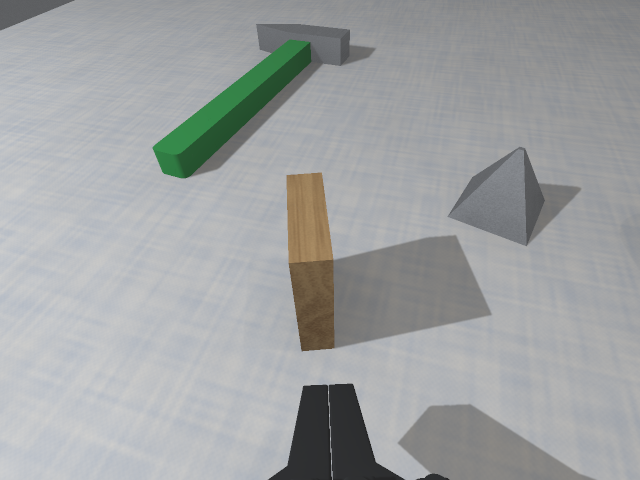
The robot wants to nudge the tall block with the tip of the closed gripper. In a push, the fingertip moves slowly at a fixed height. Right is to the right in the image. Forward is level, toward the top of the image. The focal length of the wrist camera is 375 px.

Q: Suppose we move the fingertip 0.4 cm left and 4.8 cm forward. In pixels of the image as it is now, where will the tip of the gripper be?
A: [318, 286]

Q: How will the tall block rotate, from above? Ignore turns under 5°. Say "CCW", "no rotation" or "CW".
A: no rotation

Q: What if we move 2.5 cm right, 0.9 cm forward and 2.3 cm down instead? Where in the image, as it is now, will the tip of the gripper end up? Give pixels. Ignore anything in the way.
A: [396, 405]

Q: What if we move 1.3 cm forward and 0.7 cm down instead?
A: [328, 379]

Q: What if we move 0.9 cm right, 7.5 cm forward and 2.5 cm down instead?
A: [346, 272]

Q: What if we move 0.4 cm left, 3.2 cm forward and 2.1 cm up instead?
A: [313, 288]

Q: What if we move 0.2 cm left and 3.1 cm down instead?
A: [325, 438]
